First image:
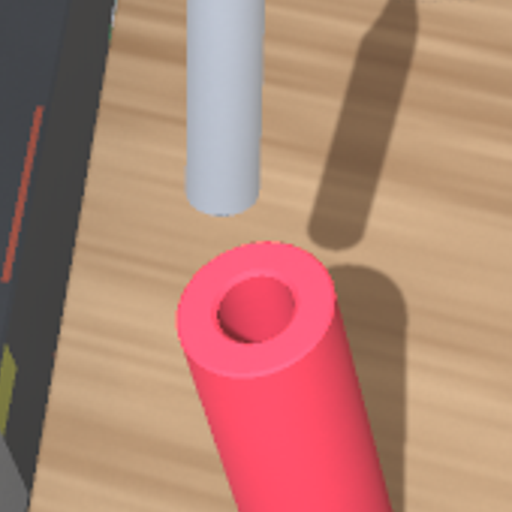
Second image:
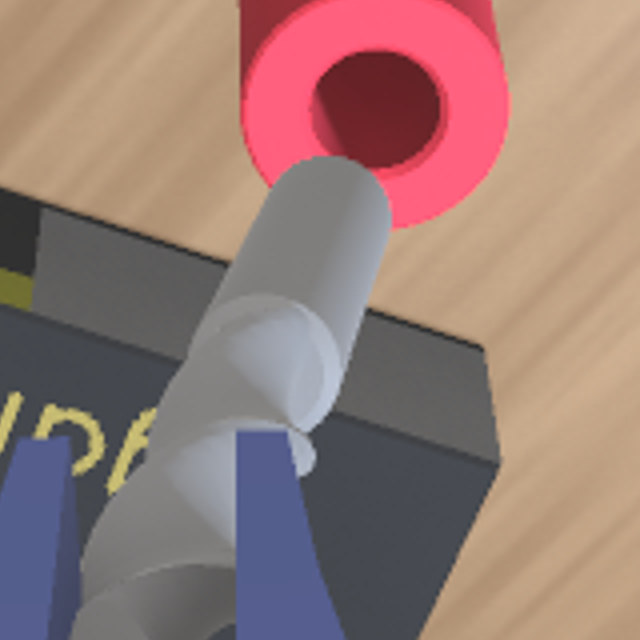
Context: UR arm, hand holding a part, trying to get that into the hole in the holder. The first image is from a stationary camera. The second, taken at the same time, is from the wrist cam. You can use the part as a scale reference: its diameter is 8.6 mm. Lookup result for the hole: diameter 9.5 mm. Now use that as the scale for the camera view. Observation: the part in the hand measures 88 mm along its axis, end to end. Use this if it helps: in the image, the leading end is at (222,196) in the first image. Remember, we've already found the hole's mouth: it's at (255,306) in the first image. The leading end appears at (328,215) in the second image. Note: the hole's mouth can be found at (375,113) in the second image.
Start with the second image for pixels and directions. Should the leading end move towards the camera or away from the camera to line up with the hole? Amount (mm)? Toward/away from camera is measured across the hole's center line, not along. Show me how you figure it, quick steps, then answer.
The second image: leading end at (328,215), hole at (375,113)
The first image: leading end at (222,196), hole at (255,306)
Let g be the gap along the axis, d the offset away from the second image's camera, and s the offset to the right in the second image
s ≈ -3.8 mm
In the second image it looks 6.4 mm out along the axis: 0.42 g + 0.91 d + 0.02 s = 6.4
In the first image it looks 13.1 mm out along the axis: 0.6 g - 0.1 d - 0.8 s = 13.1
Solving: g = 16.7 mm, d = -0.6 mm
Answer: Away, 0.6 mm

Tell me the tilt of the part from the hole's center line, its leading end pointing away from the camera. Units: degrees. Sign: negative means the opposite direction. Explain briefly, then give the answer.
Leading end at (328,215)
50 mm back along its center line: (239,426)
If it were straight, that would be at (356,635)
The difference has a component of 199.1 px towards the camera
At about 16.28 px/mm, that's 199.1 / 16.28 = 12.2 mm
Its back end leans asin(12.2 / 50) = 14° that way, so its leading end points away from the camera
Answer: 14

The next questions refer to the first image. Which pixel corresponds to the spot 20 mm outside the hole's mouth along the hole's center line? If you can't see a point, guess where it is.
(224,204)

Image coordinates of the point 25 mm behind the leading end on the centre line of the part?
(226,25)

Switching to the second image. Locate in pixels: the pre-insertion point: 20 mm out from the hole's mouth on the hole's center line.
(387,239)

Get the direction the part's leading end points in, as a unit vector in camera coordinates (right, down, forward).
[0.14, -0.23, 0.96]

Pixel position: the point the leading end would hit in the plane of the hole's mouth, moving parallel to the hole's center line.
(322,111)

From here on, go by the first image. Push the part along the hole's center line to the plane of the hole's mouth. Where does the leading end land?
(248,281)
